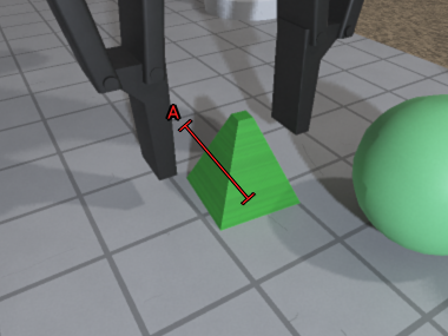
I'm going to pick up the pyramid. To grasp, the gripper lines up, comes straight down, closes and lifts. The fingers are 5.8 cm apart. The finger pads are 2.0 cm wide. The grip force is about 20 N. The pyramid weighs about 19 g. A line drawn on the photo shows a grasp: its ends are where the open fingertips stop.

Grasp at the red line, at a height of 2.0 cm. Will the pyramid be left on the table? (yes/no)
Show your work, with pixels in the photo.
Open fingertips: (185, 125) and (248, 198)
Way in: clear.
The fingers overlap it by 1.8 cm from their tips.
Width at the pads: 2.0 cm
Once gripped, the pads press on it about 25° from head-on.
Weight: about 19 g
Center of mass: (241, 169), 0.6 cm horizontally from the middle of where it's gripped
The pads can hold that.
Answer: no
